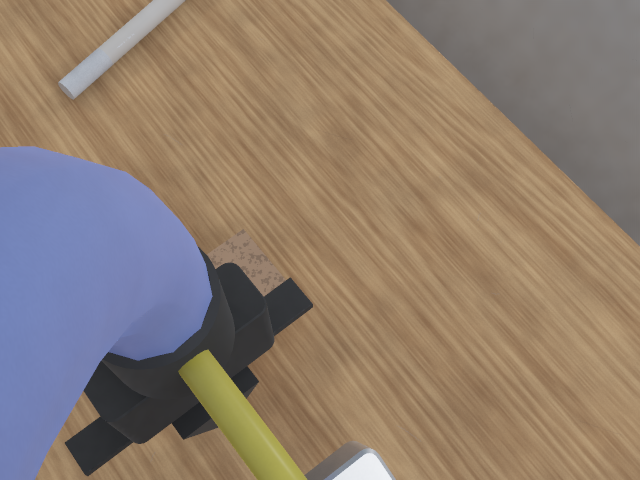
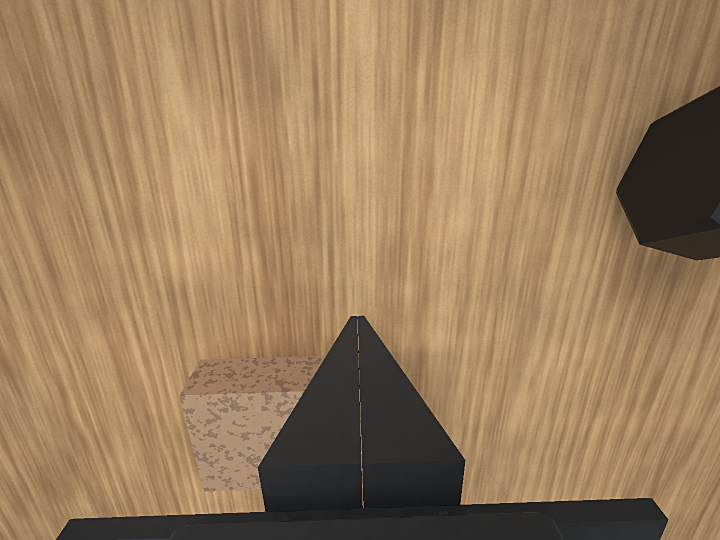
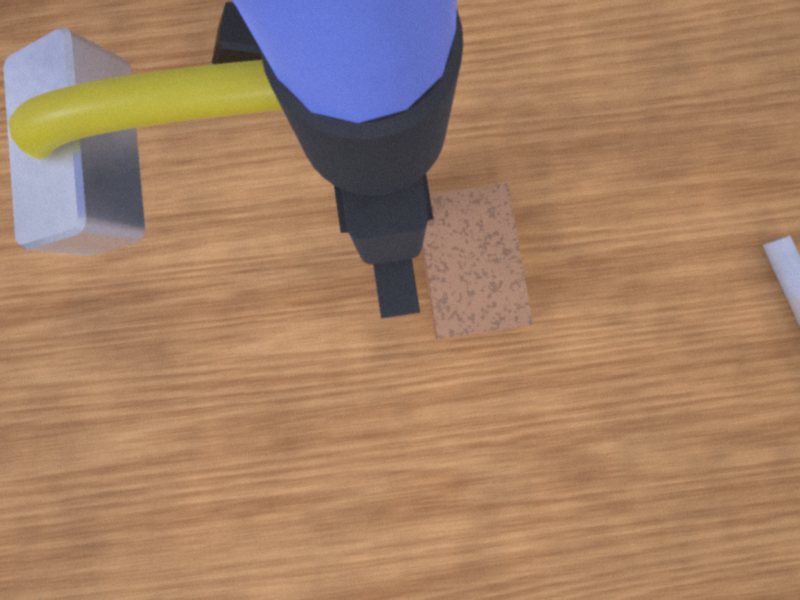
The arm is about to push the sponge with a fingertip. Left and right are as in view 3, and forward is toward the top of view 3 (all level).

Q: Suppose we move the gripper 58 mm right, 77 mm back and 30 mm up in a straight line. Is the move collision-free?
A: No
